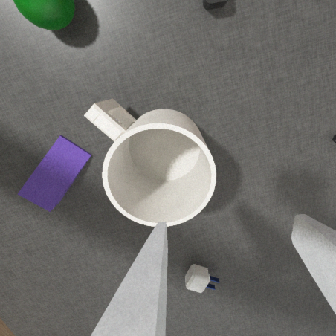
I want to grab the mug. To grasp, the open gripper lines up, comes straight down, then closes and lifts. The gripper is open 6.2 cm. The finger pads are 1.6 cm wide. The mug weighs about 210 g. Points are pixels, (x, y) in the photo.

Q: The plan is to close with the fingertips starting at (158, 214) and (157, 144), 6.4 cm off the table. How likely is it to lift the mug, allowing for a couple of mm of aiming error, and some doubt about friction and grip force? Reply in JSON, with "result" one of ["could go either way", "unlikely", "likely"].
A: {"result": "could go either way"}
